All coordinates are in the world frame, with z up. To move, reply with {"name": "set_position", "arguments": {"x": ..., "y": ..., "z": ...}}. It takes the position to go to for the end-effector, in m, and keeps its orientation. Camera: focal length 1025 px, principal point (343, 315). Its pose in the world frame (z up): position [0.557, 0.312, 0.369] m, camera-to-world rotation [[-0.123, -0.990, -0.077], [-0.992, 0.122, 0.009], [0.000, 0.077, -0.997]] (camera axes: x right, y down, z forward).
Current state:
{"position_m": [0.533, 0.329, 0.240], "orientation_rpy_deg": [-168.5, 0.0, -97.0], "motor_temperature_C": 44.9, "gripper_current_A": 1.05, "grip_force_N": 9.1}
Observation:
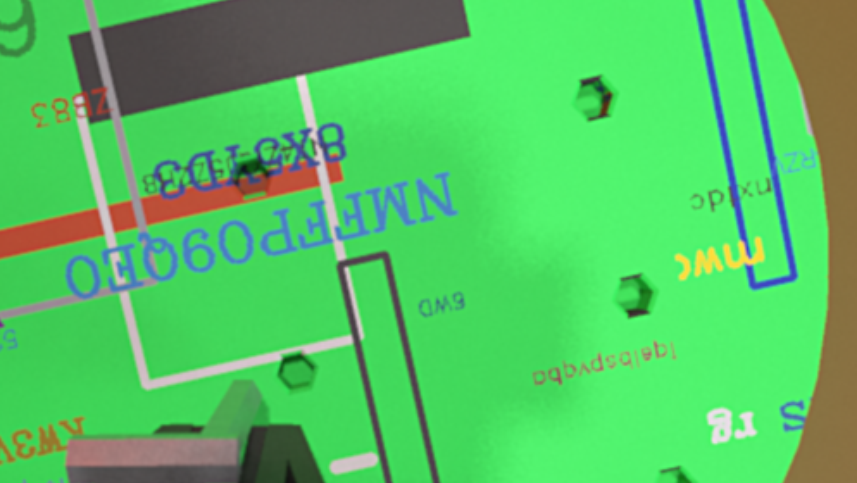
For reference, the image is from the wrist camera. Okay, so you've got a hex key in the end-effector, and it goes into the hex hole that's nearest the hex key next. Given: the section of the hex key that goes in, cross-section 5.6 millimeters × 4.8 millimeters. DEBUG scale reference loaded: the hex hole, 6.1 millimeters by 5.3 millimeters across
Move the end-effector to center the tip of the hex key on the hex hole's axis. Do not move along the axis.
{"name": "set_position", "arguments": {"x": 0.534, "y": 0.322, "z": 0.240}}
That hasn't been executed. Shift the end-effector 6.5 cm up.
{"name": "set_position", "arguments": {"x": 0.533, "y": 0.329, "z": 0.305}}
